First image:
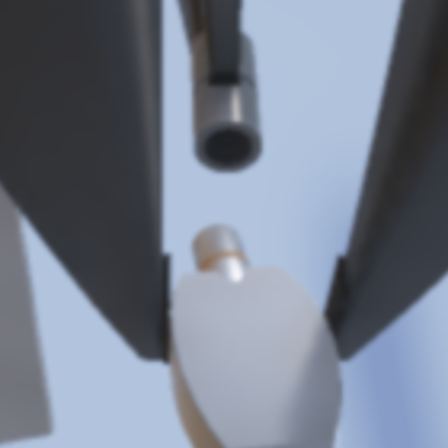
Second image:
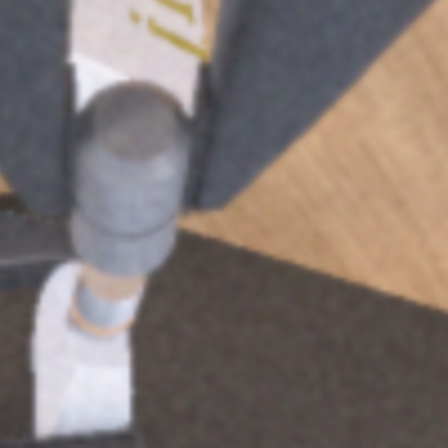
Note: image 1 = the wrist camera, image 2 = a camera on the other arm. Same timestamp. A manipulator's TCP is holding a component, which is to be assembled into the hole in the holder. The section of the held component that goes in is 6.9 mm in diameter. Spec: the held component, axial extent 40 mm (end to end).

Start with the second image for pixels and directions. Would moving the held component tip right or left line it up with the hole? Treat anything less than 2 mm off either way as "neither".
neither
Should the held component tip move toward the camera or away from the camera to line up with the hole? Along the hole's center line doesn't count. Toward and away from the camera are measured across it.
toward
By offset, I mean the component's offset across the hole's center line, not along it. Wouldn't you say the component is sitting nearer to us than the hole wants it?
No
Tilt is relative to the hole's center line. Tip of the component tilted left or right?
Right
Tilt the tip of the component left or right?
Left
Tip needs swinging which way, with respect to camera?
Toward the camera.
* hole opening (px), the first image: (228, 147)
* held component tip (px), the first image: (216, 243)
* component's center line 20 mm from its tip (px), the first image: (245, 343)
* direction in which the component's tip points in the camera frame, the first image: [-0.14, -0.63, 0.76]
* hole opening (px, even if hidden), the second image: (122, 227)
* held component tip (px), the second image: (113, 274)
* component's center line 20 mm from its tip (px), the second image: (85, 357)
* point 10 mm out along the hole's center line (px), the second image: (118, 263)
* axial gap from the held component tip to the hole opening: 19.4 mm
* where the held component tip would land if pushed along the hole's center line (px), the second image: (121, 205)
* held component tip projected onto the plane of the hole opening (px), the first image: (212, 147)
